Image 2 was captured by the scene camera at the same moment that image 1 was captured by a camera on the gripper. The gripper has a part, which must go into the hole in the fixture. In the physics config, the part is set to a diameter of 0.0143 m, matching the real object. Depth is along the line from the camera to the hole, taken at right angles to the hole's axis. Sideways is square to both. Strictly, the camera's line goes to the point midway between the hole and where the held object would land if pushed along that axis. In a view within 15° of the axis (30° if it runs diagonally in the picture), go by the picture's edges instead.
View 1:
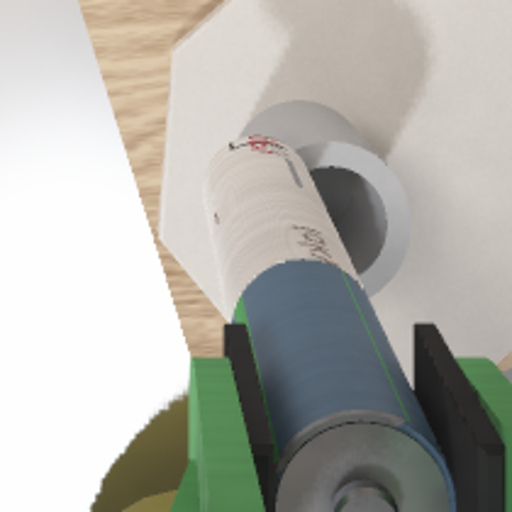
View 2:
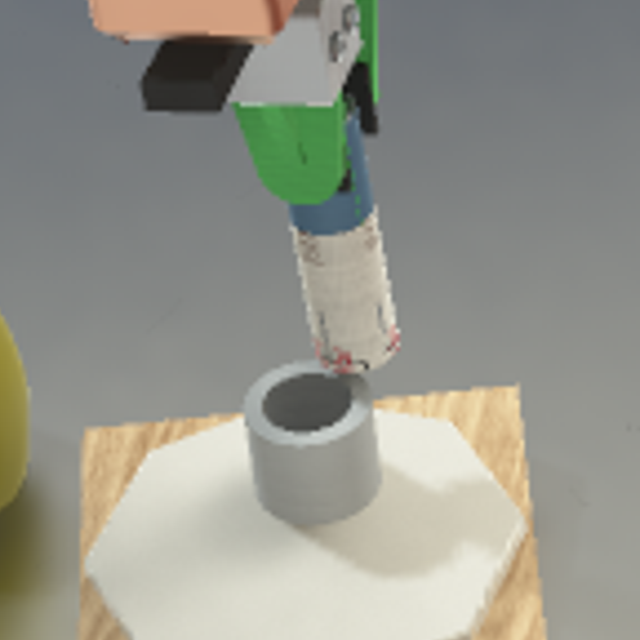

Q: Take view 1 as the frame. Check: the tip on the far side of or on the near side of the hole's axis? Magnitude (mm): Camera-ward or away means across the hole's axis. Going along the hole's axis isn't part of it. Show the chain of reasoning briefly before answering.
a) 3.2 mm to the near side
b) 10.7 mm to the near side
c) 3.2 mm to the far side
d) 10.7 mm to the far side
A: View 1: tip at [256, 188], hole at [331, 224]
View 2: tip at [357, 349], hole at [307, 402]
Let g be the gap along the axis, d the offset away from view 1's camera, and s the offset to the right in view 1
s ≈ -6.6 mm
In view 1 it looks -8.1 mm out along the axis: 0.46 g + 0.89 d + 0.05 s = -8.1
In view 2 it looks 7.8 mm out along the axis: 0.76 g - 0.07 d - 0.64 s = 7.8
Solving: g = 3.7 mm, d = -10.7 mm
Answer: b
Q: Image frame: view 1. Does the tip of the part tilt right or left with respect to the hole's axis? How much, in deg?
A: 3° right
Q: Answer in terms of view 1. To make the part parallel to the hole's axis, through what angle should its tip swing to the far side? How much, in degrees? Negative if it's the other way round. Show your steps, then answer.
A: If it were straight, the part would be seen about 24° from end-on
It's seen about 27° from end-on
Its tail end leans 27 - 24 = 3° to the far side, so its tip points to the near side
Answer: 3
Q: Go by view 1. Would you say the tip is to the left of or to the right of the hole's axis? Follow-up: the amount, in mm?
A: 6.6 mm left
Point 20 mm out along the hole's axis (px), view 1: [379, 305]
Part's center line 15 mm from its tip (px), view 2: [344, 279]
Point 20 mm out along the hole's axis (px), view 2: [294, 312]
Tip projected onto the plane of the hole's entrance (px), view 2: [359, 365]
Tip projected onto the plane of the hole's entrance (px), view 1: [251, 177]
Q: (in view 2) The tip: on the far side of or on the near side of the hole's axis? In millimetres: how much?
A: 7.9 mm to the far side
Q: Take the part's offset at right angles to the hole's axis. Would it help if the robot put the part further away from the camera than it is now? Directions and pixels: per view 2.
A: No
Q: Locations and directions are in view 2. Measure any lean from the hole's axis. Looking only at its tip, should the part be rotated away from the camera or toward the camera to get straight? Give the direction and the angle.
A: Away from the camera, 3°
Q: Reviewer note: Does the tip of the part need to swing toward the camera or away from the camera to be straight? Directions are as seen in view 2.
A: The tip needs to swing 3° away from the camera.
